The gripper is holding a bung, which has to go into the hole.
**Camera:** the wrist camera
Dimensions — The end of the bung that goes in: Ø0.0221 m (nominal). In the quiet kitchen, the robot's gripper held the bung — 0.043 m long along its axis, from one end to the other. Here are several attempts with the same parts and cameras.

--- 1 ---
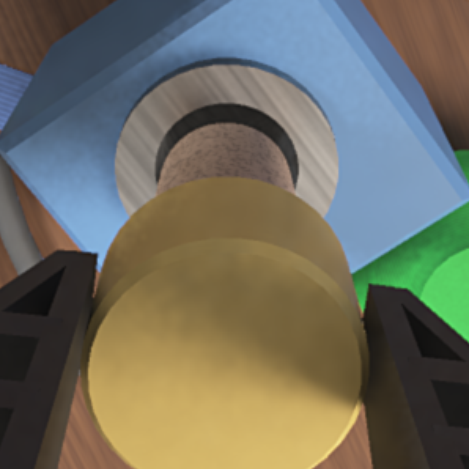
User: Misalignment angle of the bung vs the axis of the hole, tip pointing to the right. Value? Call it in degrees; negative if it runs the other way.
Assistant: -1
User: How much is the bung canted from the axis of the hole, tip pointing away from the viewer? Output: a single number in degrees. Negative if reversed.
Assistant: 2
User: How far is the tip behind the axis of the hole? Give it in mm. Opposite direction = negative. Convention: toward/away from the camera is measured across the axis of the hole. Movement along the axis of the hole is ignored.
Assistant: 0.1

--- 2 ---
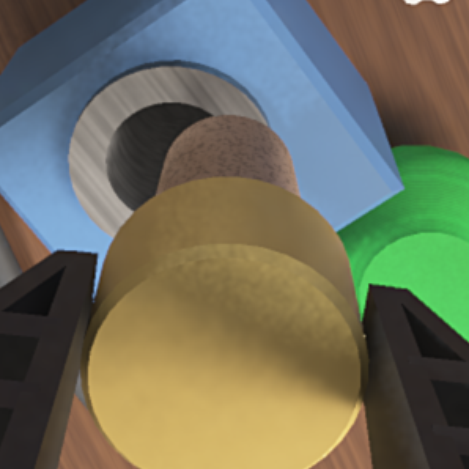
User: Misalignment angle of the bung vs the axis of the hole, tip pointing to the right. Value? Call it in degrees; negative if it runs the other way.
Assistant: 0
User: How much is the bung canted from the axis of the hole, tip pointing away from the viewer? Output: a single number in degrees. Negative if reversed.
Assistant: 0
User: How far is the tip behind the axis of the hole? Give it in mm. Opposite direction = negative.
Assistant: -6.9

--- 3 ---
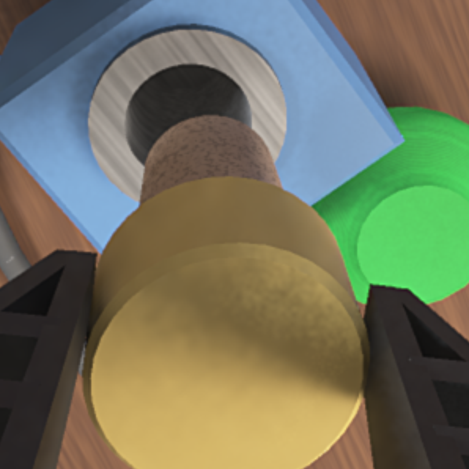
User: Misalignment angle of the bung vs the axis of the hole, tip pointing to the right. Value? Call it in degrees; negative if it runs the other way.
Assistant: 0
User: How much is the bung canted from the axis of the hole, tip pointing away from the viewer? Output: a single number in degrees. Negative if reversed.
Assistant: 0
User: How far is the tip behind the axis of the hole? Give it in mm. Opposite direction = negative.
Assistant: -2.0

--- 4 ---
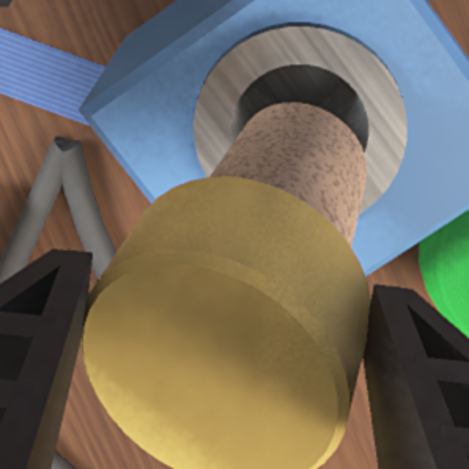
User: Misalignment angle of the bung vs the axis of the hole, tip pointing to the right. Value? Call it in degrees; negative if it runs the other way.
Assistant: 15
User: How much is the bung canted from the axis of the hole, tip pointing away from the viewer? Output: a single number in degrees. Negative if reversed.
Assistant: -9
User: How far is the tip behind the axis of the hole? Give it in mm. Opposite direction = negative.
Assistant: -0.1

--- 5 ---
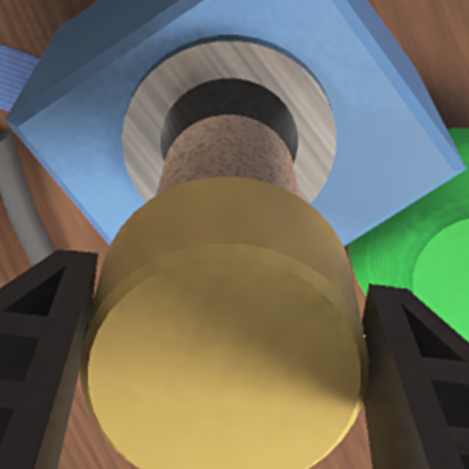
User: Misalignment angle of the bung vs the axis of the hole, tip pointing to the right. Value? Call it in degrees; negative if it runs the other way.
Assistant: 0
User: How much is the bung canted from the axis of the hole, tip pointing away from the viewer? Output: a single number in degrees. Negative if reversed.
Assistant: 0
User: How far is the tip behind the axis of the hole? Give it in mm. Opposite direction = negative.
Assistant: 0.0

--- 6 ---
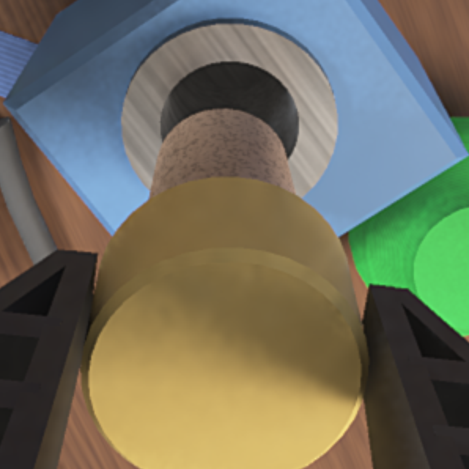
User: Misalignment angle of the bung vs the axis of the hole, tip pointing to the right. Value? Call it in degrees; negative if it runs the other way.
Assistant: -2
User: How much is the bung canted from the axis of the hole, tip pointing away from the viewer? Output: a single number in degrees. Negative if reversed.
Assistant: -2
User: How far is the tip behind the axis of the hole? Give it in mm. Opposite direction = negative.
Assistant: 2.2

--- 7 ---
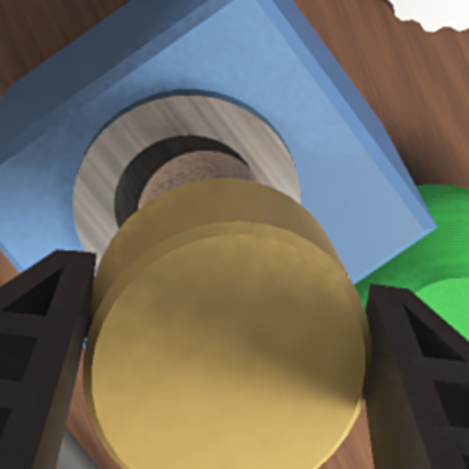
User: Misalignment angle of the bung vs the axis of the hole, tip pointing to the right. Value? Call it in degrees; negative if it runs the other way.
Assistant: -4
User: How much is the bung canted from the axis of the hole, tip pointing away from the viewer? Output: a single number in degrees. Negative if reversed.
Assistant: 6
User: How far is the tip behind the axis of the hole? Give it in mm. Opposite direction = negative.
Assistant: 0.5

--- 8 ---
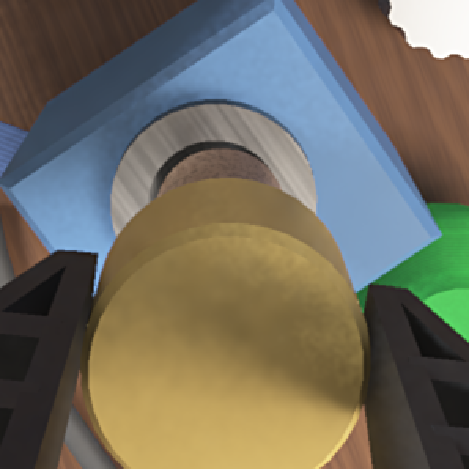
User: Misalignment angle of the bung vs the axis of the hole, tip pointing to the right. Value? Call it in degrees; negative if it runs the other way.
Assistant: -1
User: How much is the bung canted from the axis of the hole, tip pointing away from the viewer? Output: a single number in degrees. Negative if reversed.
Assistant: 3
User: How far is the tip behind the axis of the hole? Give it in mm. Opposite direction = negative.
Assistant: -5.6
